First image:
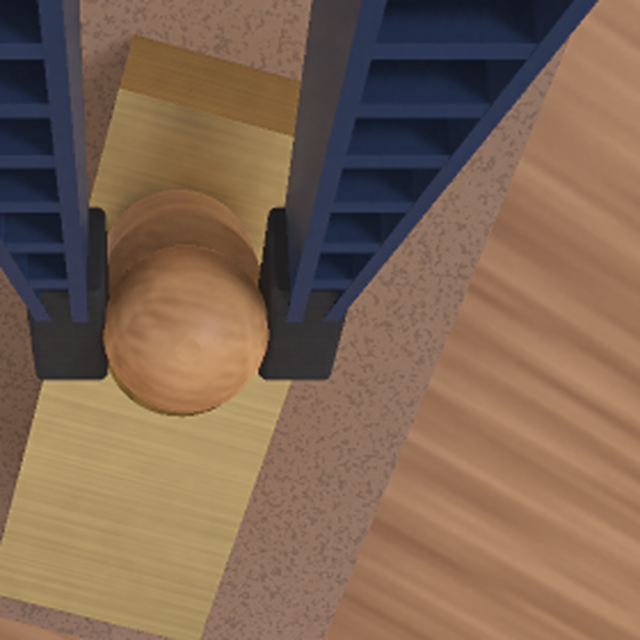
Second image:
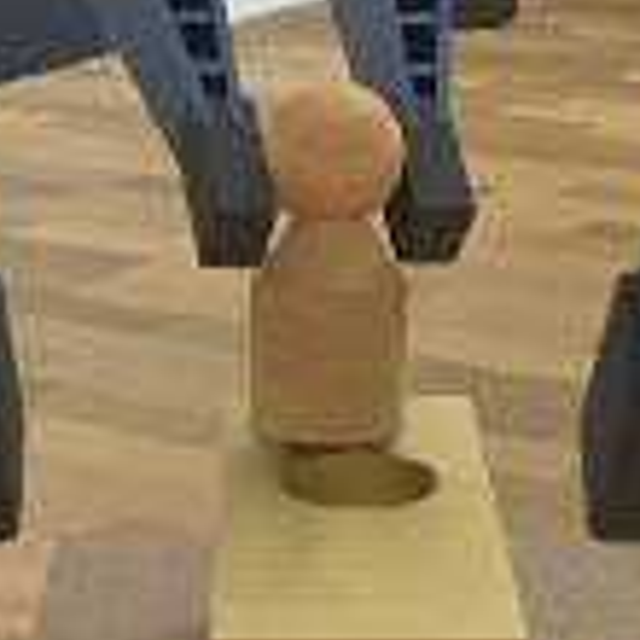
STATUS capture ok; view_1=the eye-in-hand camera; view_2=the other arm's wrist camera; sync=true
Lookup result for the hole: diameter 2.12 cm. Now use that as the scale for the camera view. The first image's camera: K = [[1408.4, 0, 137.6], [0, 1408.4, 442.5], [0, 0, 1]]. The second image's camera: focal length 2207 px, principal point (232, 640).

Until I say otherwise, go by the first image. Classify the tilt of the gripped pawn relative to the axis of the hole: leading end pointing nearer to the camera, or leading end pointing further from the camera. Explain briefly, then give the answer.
If it were straight, the gripped pawn would be seen about 21° from end-on
It's seen about 12° from end-on
Its rear end leans 21 - 12 = 9° nearer to the camera, so its leading end points further from the camera
=> further

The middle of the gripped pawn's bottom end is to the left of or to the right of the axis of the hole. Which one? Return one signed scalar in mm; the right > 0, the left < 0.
-1.2

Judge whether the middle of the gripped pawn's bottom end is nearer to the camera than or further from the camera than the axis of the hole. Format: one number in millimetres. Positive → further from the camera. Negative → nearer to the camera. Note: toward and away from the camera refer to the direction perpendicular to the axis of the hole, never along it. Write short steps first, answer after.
The first image: leading end at (177, 265), hole at (178, 351)
The second image: leading end at (326, 432), hole at (358, 480)
Let g be the gap along the axis, d the offset away from the first image's camera, and s the offset to the right in the first image
s ≈ -1.2 mm
In the first image it looks -11.7 mm out along the axis: 0.41 g + 0.91 d + 0.01 s = -11.7
In the second image it looks 6.4 mm out along the axis: 0.94 g - 0.34 d + 0.08 s = 6.4
Solving: g = 1.9 mm, d = -13.7 mm
=> -13.7

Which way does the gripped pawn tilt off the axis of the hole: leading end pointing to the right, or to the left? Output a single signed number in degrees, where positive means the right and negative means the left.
-3

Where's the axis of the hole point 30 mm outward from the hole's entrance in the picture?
(171, 450)

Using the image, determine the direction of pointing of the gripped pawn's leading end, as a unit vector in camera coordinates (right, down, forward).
[0.00, -0.32, 0.95]

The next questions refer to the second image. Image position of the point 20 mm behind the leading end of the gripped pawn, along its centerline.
(329, 281)

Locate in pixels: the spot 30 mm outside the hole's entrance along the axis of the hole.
(362, 251)

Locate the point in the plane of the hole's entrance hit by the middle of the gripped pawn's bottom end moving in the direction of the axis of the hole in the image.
(326, 445)

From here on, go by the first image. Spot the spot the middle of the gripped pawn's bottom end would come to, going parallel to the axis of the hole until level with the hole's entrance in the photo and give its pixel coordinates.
(177, 260)
